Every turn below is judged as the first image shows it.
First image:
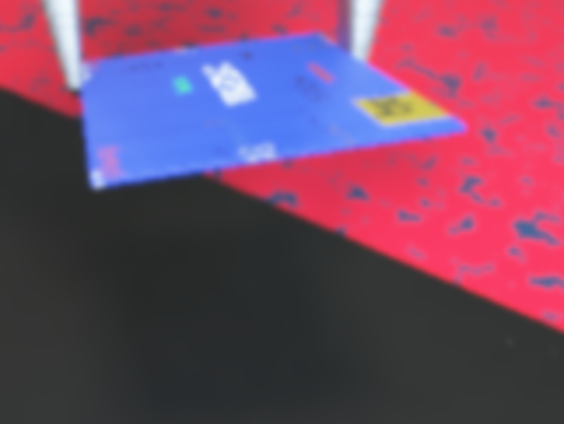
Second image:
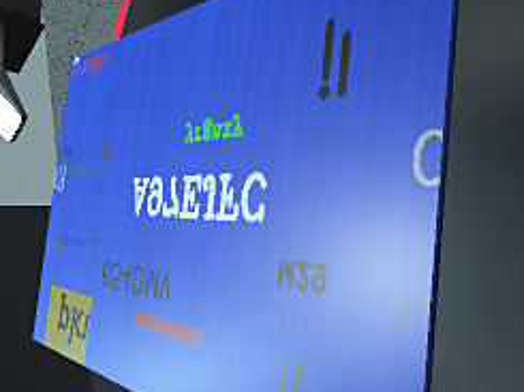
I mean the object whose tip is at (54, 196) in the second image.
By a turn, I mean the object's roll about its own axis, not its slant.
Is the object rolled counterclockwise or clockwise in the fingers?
counterclockwise
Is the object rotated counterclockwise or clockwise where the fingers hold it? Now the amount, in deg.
counterclockwise, 8°
